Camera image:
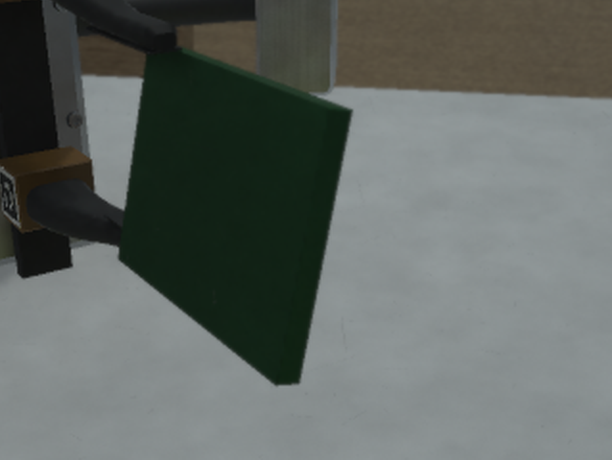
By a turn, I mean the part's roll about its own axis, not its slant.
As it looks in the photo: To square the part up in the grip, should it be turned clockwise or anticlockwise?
anticlockwise
